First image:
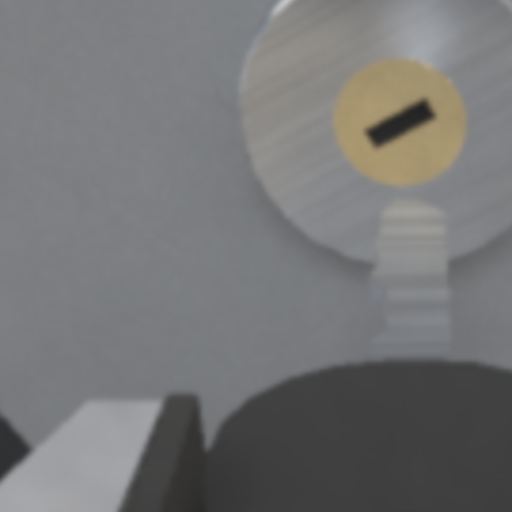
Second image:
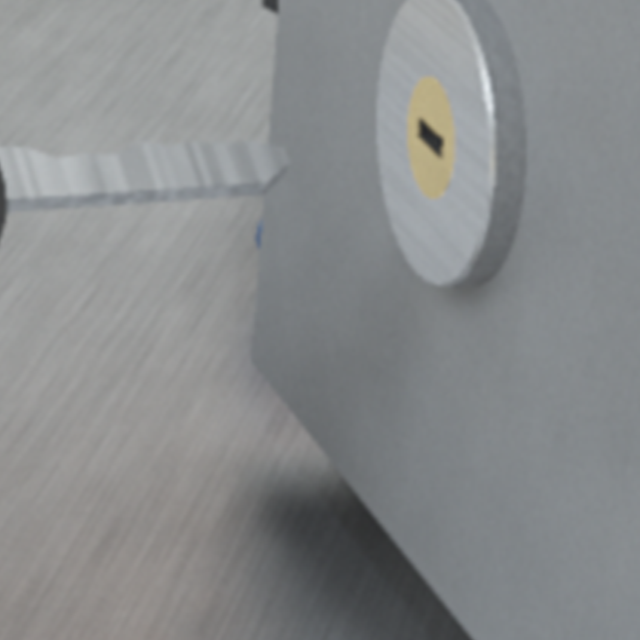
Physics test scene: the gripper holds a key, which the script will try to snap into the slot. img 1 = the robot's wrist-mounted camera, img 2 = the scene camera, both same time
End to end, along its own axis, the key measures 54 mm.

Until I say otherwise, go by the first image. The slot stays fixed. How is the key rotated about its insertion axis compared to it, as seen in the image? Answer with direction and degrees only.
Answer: clockwise 28 degrees

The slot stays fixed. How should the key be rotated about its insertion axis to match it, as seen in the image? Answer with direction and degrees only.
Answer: counterclockwise 28 degrees

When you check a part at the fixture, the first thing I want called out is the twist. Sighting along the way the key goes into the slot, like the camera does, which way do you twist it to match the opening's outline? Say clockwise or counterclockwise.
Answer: counterclockwise

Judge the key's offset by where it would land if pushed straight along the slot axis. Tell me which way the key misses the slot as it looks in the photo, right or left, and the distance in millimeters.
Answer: Right, 1.1 millimeters

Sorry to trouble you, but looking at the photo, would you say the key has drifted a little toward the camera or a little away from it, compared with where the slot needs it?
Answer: away

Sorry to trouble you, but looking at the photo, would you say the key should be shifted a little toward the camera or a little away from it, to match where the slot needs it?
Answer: toward

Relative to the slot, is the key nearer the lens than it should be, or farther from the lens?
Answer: Farther
